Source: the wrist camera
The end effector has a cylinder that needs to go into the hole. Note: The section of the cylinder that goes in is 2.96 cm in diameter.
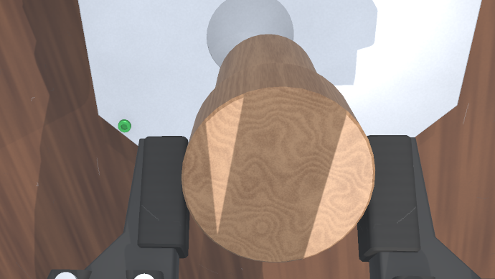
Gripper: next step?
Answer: Swing the cylinder's rear end 8 deg away from the camera, pivoting on its tip. Shift the cylinder 4.5 mm left and 1.6 mm away from the camera. Then slide it straight in.
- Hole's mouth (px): (249, 37)
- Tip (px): (265, 84)
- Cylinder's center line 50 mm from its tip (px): (271, 140)
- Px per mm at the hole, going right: 2.6
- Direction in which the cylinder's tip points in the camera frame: [0.10, -0.45, 0.89]
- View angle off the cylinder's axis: 14 deg
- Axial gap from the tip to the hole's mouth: 51.6 mm
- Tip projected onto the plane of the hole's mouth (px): (261, 31)
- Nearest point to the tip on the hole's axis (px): (251, 90)
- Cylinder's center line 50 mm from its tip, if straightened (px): (272, 170)
